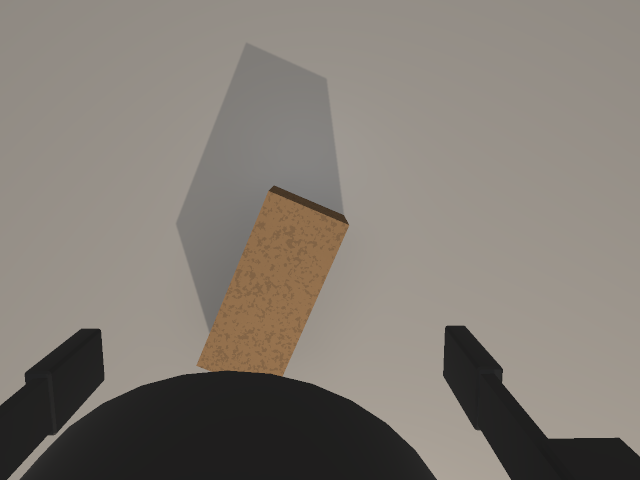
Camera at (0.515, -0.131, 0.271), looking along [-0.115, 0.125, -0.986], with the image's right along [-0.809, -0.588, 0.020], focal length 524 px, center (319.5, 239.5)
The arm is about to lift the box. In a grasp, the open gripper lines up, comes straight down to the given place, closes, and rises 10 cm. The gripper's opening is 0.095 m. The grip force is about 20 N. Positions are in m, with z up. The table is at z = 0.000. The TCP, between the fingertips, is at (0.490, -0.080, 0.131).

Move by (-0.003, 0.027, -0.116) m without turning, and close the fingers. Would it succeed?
Yes

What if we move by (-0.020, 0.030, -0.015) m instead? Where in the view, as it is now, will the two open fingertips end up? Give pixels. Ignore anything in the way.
(125, 444) and (423, 441)

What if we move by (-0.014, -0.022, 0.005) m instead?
(185, 327) and (538, 324)

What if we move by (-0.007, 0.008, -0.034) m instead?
(145, 345) and (419, 343)

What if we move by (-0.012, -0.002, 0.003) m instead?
(140, 378) and (485, 374)

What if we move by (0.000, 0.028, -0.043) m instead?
(108, 367) and (368, 365)

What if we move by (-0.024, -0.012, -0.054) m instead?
(227, 309) and (475, 308)

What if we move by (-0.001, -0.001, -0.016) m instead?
(127, 334) and (434, 332)
